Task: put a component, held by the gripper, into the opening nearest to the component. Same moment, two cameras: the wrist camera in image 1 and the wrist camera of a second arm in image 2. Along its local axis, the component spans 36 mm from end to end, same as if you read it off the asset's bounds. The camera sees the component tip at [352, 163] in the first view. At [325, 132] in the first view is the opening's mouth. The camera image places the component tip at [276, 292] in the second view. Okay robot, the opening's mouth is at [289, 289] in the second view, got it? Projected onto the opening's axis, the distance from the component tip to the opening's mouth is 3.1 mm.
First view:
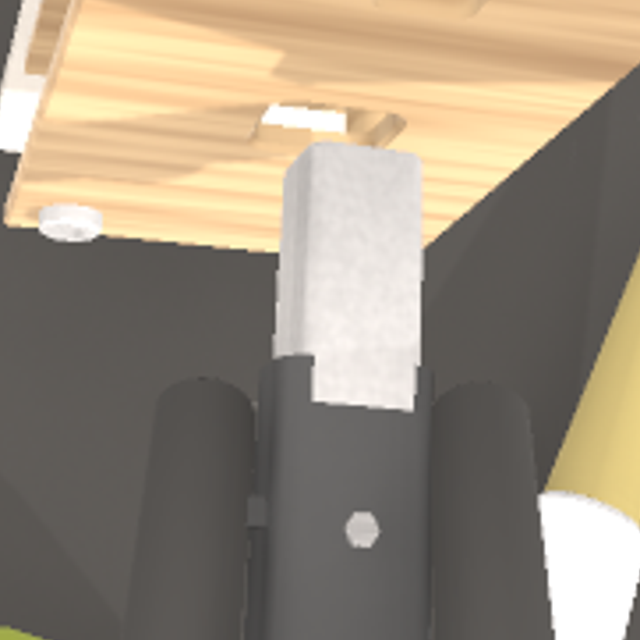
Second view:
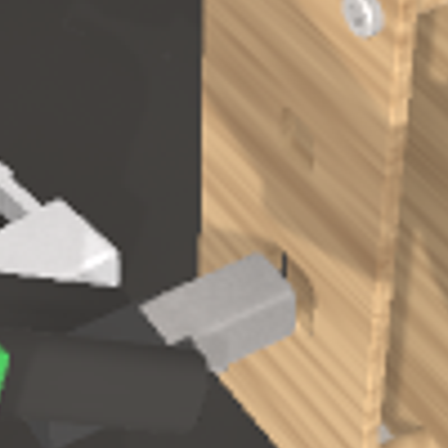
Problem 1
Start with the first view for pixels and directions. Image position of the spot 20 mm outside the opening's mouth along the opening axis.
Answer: [318, 402]
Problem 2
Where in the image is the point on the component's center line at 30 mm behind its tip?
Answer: [337, 608]
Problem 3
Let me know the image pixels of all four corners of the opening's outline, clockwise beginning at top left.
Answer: [278, 100], [407, 117], [367, 161], [246, 146]
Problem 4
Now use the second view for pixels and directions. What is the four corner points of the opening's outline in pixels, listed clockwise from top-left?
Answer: [268, 237], [313, 285], [310, 341], [266, 292]
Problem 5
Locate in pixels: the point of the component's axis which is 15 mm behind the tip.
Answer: [175, 338]
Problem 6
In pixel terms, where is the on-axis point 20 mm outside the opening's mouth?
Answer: [156, 347]
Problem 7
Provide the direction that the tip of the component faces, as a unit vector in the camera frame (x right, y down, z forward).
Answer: [0.89, -0.35, 0.30]
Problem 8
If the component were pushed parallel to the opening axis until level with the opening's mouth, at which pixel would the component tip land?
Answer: [297, 283]
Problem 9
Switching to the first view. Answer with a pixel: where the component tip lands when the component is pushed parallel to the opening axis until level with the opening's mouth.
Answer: [353, 124]
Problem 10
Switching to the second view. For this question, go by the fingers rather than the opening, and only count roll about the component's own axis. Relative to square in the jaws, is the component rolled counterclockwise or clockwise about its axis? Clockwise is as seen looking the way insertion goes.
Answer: clockwise
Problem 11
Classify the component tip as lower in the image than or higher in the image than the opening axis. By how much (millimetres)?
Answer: higher, 0.3 mm
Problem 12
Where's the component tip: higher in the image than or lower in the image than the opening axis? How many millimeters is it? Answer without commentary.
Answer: higher, 0.3 mm
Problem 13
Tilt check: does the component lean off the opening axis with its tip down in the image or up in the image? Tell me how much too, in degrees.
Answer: up, 1°
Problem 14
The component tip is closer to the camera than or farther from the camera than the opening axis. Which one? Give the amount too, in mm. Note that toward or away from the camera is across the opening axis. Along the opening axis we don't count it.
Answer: closer, 2.8 mm
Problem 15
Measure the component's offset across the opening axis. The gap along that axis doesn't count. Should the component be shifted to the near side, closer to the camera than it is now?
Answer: No
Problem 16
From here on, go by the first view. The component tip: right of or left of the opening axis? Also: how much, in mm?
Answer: right, 2.1 mm
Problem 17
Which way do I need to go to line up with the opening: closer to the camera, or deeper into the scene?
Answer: Deeper into the scene.
